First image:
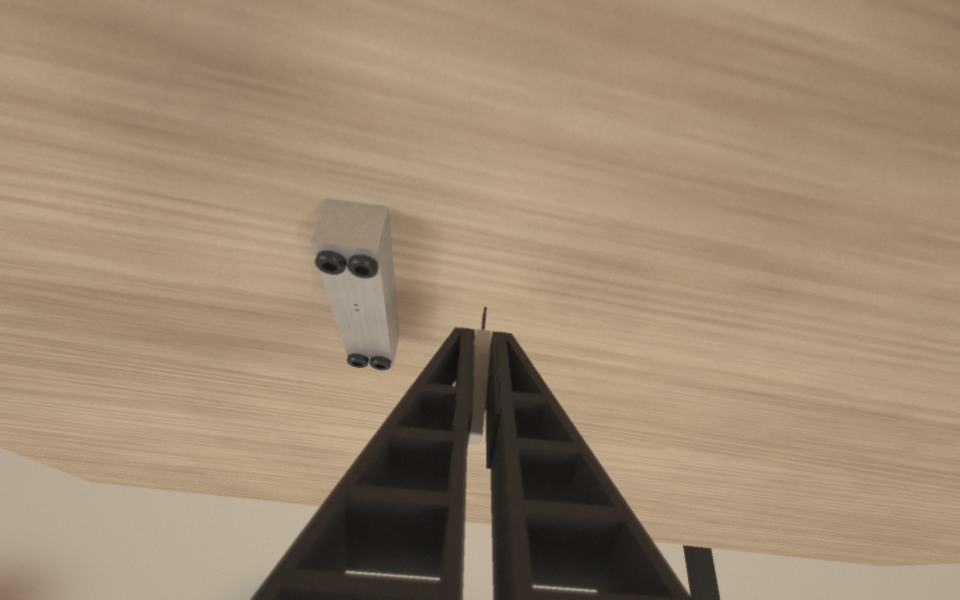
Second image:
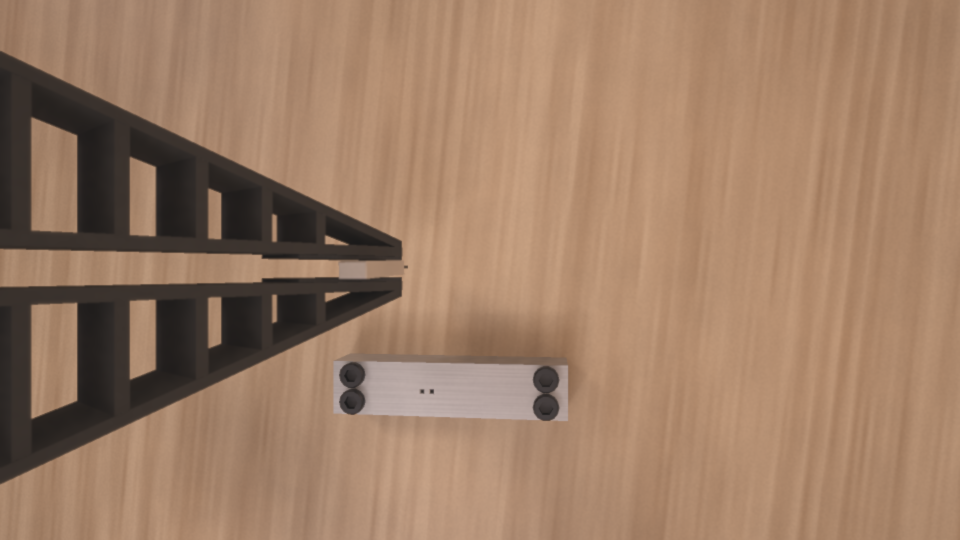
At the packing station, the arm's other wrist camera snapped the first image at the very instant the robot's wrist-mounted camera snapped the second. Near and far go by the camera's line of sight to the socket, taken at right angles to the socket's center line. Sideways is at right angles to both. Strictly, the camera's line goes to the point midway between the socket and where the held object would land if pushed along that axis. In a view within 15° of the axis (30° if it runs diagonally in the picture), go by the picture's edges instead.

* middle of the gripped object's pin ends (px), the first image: (484,310)
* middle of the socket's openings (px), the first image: (356,308)
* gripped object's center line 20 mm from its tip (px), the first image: (477,384)
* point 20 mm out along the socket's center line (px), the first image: (337,380)
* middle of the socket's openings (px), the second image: (426,391)
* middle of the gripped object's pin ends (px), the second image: (402,266)
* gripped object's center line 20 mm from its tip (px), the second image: (374,268)
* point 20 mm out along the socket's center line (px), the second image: (407,411)
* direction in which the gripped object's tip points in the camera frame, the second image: [0.18, -0.02, 0.98]
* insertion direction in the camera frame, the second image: [0.12, -0.01, 0.99]
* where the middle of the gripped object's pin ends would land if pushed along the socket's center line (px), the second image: (402,266)
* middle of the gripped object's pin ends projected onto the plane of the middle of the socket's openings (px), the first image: (484,309)
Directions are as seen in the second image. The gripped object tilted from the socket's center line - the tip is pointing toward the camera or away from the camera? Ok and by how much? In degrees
toward, 3.3°
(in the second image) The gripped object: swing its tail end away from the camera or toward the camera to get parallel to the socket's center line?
toward
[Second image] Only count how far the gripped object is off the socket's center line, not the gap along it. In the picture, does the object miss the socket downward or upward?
It misses upward in the picture.
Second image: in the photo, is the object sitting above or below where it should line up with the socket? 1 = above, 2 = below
1
